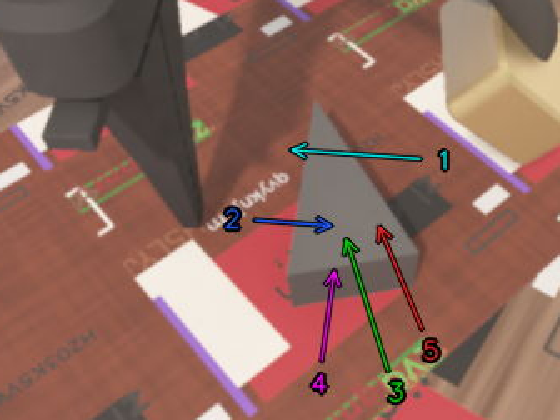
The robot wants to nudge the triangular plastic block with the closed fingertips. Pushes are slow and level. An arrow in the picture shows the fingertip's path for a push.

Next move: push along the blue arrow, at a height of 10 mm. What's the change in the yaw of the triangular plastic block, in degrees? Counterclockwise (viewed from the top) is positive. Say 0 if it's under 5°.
0
